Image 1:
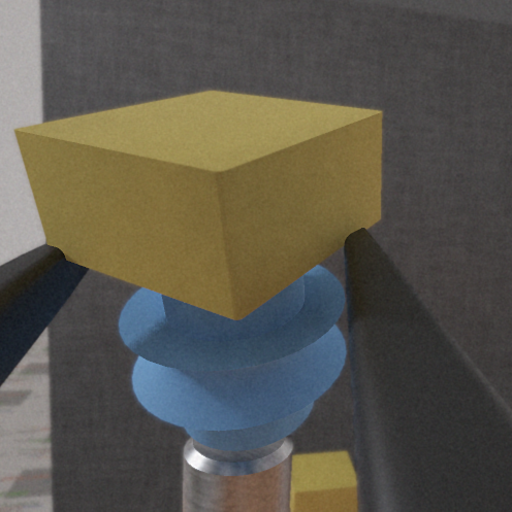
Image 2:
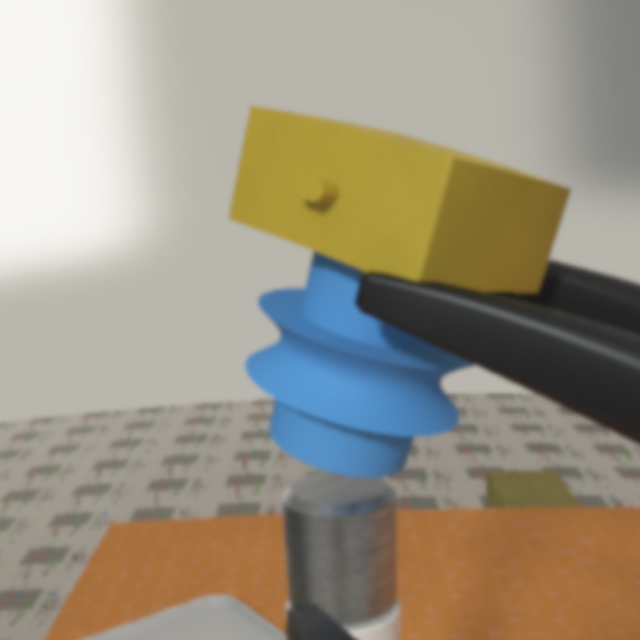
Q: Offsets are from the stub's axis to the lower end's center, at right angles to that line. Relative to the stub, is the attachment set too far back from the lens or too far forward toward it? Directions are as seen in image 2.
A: Too far back from the lens, 2 mm.
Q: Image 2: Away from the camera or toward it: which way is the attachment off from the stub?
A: away
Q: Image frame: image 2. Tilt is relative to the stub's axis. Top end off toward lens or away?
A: toward
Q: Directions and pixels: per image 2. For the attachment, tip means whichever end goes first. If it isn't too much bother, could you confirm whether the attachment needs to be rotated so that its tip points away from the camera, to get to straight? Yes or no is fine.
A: No
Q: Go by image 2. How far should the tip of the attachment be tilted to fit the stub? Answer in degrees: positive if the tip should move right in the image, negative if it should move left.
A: +16°
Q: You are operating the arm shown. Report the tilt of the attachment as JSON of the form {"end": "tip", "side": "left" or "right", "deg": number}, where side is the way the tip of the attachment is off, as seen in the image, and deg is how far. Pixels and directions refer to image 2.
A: {"end": "tip", "side": "left", "deg": 16}
